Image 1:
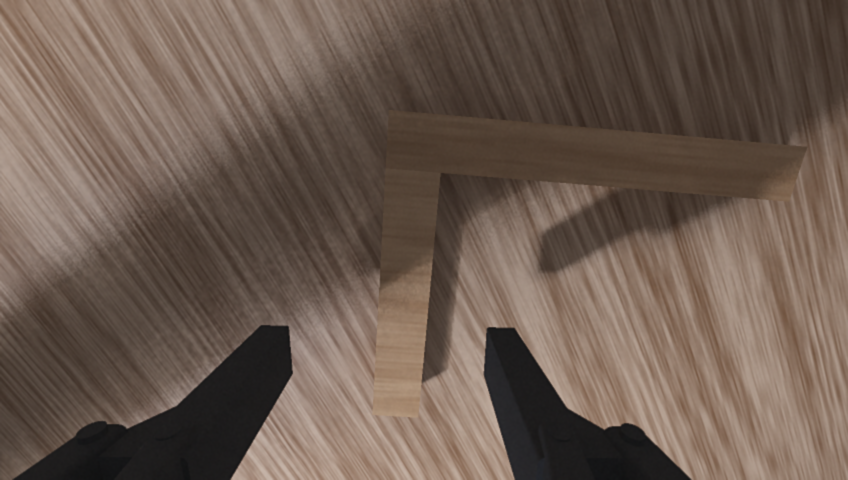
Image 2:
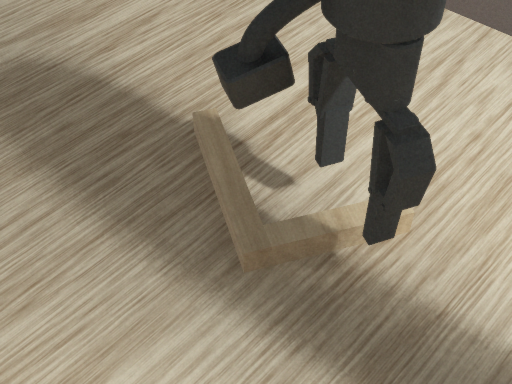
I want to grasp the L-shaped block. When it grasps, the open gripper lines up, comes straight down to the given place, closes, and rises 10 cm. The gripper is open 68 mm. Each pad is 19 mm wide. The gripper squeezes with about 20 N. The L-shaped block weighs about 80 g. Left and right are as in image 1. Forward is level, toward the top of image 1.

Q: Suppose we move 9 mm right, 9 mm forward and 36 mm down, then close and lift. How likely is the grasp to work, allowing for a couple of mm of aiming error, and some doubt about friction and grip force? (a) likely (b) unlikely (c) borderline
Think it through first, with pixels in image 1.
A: Open fingertips: [339, 287] and [490, 289]
Their height above the table: 13 mm
Way in: clear.
The fingers overlap it by 10 mm from their tips.
Width at the pads: 21 mm
Once gripped, the pads press on it head-on.
Weight: about 80 g
Center of mass: [505, 216], 54 mm horizontally from the middle of where it's gripped
The pads can hold that.
Answer: a
